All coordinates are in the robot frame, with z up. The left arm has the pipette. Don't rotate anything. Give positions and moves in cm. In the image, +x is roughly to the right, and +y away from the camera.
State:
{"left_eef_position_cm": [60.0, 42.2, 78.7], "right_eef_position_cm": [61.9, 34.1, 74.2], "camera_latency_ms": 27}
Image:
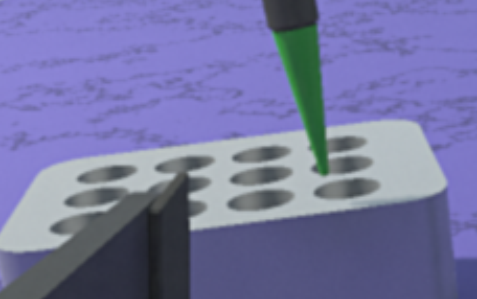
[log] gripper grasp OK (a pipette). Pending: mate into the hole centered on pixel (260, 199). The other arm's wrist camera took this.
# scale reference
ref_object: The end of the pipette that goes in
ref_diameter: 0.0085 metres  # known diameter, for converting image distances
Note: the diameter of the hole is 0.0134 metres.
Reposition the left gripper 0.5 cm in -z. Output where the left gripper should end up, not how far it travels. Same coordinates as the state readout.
[60.0, 42.2, 78.2]

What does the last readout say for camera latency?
27 ms
